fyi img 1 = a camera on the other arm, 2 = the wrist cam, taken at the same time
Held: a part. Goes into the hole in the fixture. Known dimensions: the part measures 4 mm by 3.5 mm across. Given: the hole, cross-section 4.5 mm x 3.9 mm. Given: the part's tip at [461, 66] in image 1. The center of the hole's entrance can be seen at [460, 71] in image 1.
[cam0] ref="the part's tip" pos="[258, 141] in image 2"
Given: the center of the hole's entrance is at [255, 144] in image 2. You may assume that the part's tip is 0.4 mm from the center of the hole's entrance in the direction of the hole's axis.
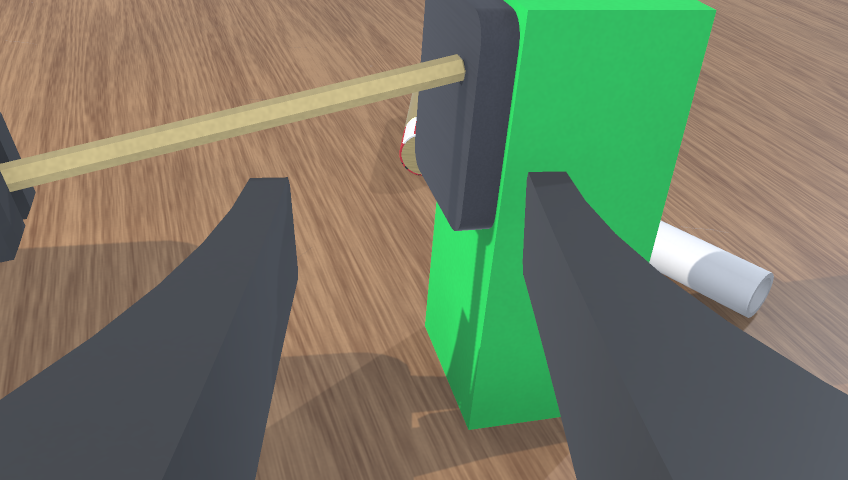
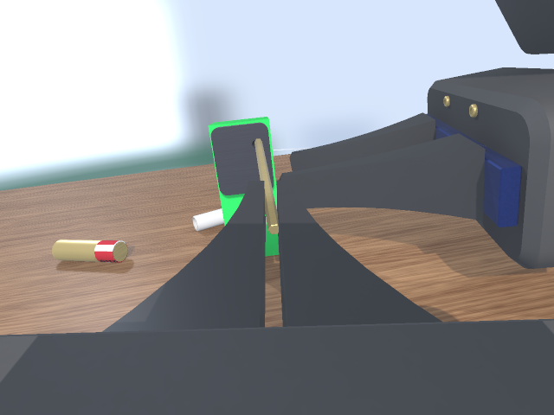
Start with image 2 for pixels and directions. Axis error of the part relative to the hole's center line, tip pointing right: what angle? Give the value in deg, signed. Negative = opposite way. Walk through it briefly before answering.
Tip at [258, 141]
50 mm back along its center line: [265, 181]
If it were straight, that would be at [259, 156]
The difference has a component of 6.1 px right
At about 2.55 px/mm, that's 6.1 / 2.55 = 2.4 mm
Its back end leans asin(2.4 / 50) = 3° that way, so its tip points left
=> -3
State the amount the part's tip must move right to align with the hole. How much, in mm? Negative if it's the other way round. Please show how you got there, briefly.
Tip at [258, 141], hole at [255, 144]
Gap along the axis ≈ 0.4 mm
Pushed straight in, it lands at [258, 141]
Its miss has a component of 2.6 px right
Scale that way ≈ 1.88 px/mm
Offset = 2.6 / 1.88 = 1.4 mm
=> -1.4
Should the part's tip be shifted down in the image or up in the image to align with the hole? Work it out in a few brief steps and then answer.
Tip at [258, 141], hole at [255, 144]
Gap along the axis ≈ 0.4 mm
Pushed straight in, it lands at [258, 141]
Its miss has a component of 2.6 px up in the image
Scale that way ≈ 1.9 px/mm
Offset = 2.6 / 1.9 = 1.4 mm
=> down
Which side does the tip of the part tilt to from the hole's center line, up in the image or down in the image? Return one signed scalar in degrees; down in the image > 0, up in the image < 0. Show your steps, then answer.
Tip at [258, 141]
50 mm back along its center line: [265, 181]
If it were straight, that would be at [259, 156]
The difference has a component of 26.0 px down in the image
At about 2.52 px/mm, that's 26.0 / 2.52 = 10.3 mm
Its back end leans asin(10.3 / 50) = 12° that way, so its tip points up in the image
=> -12
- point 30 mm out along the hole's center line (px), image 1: [263, 75]
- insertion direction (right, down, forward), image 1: [0.96, -0.07, 0.25]
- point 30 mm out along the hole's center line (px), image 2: [255, 152]
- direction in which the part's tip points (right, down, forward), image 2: [-0.11, -0.49, 0.86]
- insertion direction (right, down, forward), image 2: [-0.06, -0.31, 0.95]
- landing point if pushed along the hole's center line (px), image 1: [464, 66]
